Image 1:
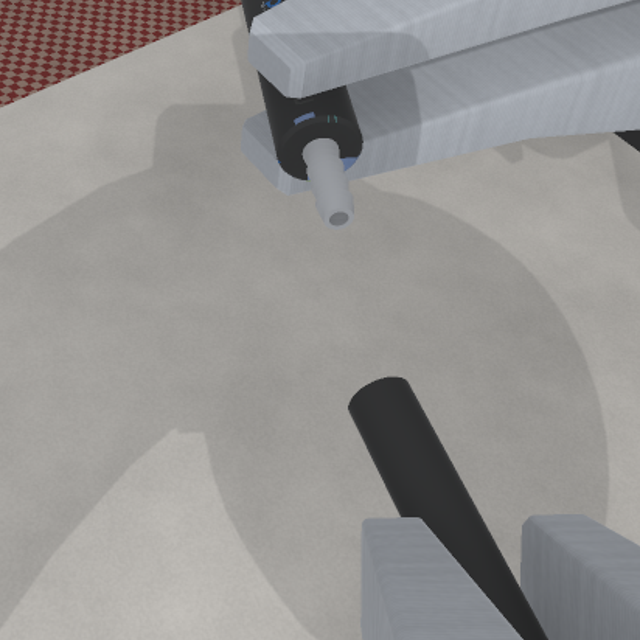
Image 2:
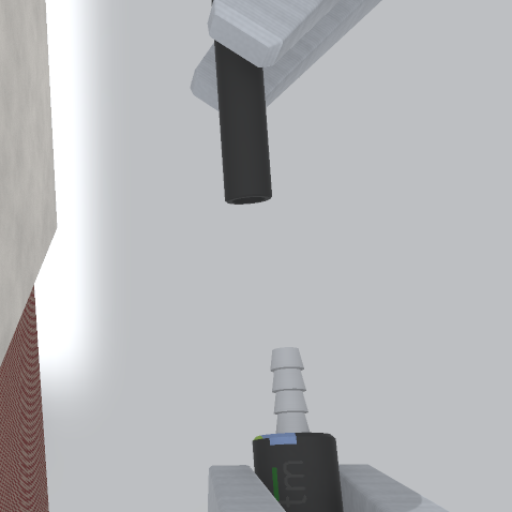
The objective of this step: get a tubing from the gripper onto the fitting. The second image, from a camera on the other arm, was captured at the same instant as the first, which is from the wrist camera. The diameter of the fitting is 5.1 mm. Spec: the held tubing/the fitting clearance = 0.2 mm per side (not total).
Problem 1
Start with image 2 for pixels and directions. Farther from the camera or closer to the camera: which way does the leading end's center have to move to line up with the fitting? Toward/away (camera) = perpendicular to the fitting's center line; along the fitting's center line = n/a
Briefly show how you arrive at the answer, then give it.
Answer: Image 2: leading end at (248, 200), fitting at (285, 349)
Image 1: leading end at (377, 395), fitting at (338, 218)
Let g be the gap along the axis, d the offset away from image 2's camera, and s the offset to the right in image 2
s ≈ -3.8 mm
In image 2 it looks 25.0 mm out along the axis: 0.98 g - 0.2 d = 25.0
In image 1 it looks -1.1 mm across the axis (right is positive): -0.83 d + 0.55 s = -1.1
Solving: g = 25.3 mm, d = -1.2 mm
=> farther
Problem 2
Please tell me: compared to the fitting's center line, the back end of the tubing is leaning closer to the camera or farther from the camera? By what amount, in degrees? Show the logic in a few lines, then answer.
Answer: Leading end at (248, 200)
20 mm back along its center line: (240, 83)
If it were straight, that would be at (240, 94)
The difference has a component of 13.9 px closer to the camera
At about 3.1 px/mm, that's 13.9 / 3.1 = 4.5 mm
Its back end leans asin(4.5 / 20) = 13° that way, so its leading end points farther from the camera
=> closer, 13°
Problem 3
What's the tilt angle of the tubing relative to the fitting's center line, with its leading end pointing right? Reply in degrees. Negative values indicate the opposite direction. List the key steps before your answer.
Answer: Leading end at (248, 200)
20 mm back along its center line: (240, 83)
If it were straight, that would be at (240, 94)
The difference has a component of 1.5 px right
At about 6.0 px/mm, that's 1.5 / 6.0 = 0.2 mm
Its back end leans asin(0.2 / 20) = 1° that way, so its leading end points left
=> -1
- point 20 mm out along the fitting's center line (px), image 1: (371, 338)
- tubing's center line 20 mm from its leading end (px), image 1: (457, 550)
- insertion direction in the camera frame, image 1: [-0.07, -0.71, 0.70]
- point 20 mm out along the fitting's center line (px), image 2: (274, 230)
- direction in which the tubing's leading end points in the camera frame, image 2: [0.05, 1.00, -0.07]
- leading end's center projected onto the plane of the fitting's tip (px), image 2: (260, 349)
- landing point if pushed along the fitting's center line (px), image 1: (336, 239)
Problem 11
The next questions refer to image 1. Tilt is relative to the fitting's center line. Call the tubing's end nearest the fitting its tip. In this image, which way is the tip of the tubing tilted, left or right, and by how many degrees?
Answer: Left, 11 degrees
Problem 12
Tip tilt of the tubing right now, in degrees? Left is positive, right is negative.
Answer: +11°
